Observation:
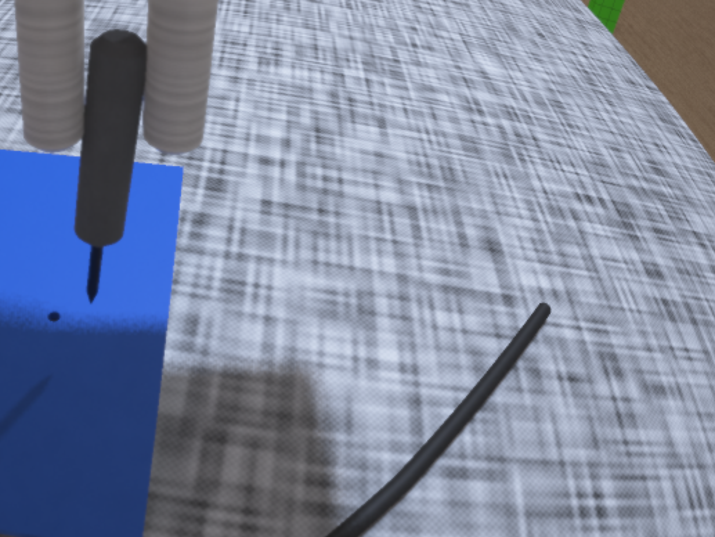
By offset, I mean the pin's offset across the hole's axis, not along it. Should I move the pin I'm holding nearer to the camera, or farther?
I should move it farther.
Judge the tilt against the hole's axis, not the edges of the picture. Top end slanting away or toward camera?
away
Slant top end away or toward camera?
toward
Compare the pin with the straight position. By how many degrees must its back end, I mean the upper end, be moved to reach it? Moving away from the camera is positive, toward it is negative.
-3°
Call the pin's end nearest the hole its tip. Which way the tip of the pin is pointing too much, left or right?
It points too much to the left.
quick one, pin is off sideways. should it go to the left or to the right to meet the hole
to the left
